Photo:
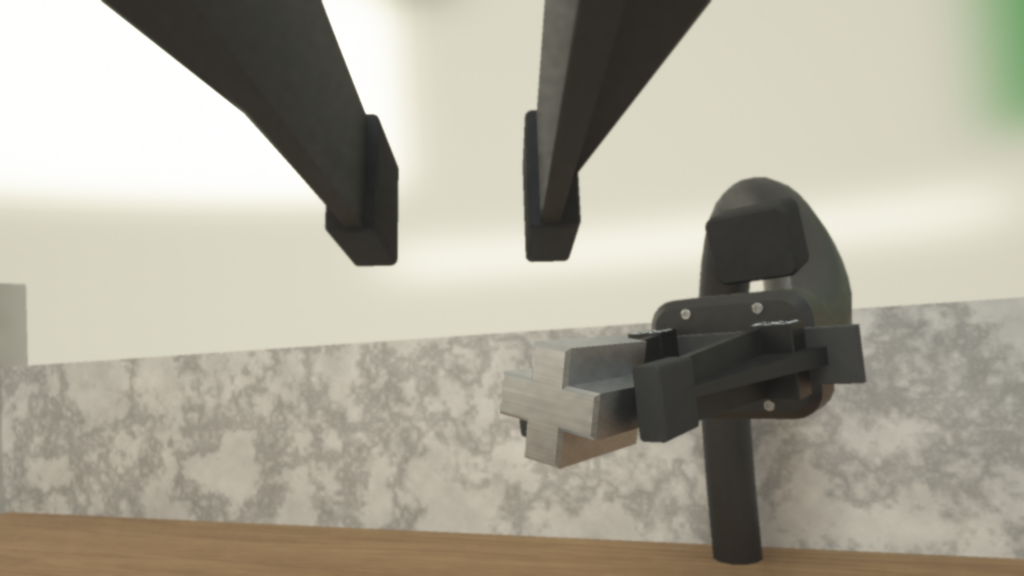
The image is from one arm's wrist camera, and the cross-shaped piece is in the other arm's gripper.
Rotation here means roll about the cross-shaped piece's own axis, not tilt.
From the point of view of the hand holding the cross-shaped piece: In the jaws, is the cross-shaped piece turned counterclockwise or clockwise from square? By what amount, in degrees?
11.7° counterclockwise
